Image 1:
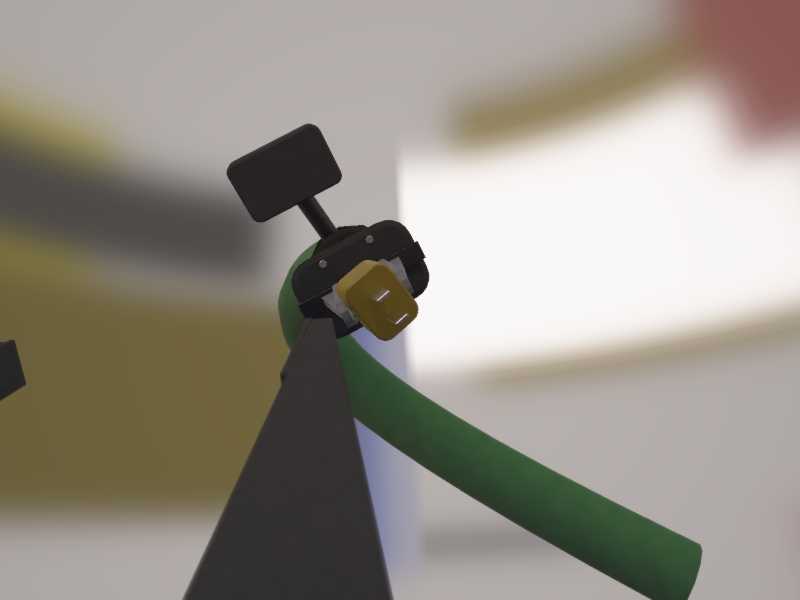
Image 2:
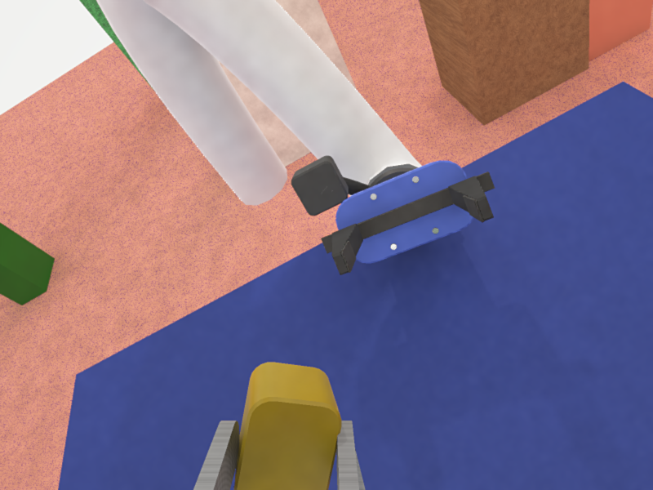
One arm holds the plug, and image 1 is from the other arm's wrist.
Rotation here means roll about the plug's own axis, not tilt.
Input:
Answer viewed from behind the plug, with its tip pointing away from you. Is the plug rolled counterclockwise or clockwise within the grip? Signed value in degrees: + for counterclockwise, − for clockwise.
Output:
-11
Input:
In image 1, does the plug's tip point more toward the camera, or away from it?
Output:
Toward
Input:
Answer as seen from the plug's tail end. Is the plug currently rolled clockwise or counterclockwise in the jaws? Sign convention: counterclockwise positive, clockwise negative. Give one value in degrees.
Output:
-11
